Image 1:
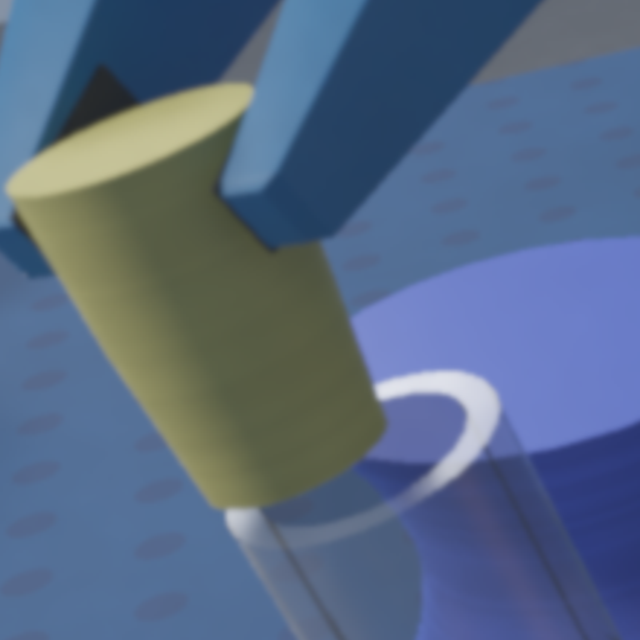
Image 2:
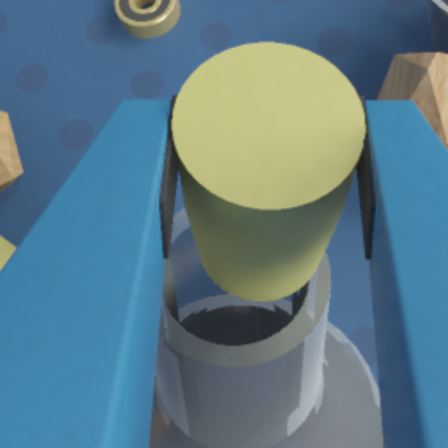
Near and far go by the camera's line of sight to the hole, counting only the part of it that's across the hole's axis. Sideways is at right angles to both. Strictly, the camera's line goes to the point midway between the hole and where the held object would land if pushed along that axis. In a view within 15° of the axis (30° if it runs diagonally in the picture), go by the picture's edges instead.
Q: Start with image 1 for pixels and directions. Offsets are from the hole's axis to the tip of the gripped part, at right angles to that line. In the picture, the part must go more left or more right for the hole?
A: More right
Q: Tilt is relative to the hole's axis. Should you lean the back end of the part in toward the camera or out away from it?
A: toward
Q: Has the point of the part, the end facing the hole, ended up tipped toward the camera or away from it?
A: Toward the camera
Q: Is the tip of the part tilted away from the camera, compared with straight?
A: No
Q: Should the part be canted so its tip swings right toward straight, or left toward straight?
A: Right
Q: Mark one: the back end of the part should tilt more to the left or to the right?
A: left
